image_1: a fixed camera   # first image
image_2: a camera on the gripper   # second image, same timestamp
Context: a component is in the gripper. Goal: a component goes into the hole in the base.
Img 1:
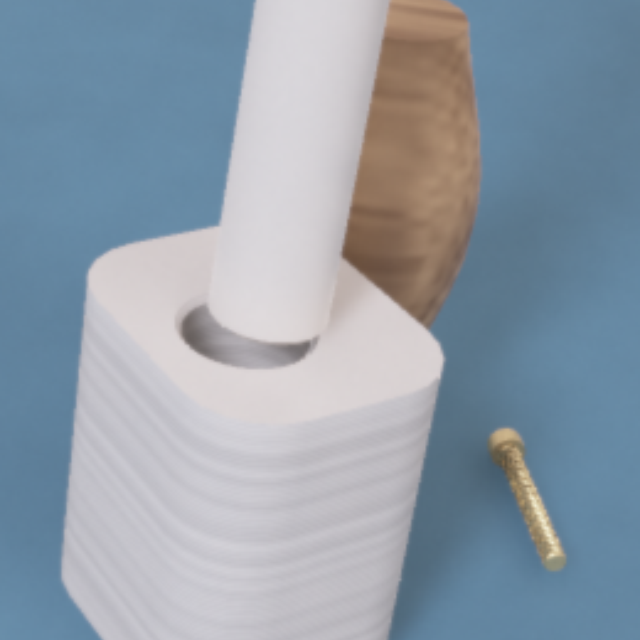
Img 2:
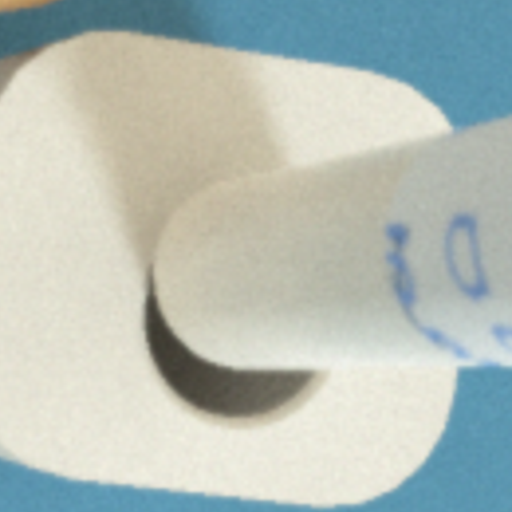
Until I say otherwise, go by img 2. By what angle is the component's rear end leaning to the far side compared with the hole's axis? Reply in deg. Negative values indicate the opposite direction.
-1

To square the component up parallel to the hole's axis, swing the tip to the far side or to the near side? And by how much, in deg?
1° to the near side

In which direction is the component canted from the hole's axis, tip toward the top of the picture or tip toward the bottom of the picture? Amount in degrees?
2° down

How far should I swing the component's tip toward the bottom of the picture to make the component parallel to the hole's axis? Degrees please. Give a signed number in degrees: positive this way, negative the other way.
-2
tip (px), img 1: (267, 316)
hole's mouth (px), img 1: (246, 328)
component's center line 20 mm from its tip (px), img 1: (288, 192)
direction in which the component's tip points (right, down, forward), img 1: [-0.13, 0.89, 0.43]
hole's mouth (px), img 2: (242, 318)
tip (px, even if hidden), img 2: (239, 274)
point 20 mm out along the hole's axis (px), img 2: (324, 323)
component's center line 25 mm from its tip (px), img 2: (341, 262)
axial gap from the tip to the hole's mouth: 0.5 mm
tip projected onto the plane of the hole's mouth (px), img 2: (237, 274)
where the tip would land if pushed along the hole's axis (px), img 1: (266, 319)

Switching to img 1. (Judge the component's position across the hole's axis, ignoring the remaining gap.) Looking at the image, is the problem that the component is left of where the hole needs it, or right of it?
It's right of it.
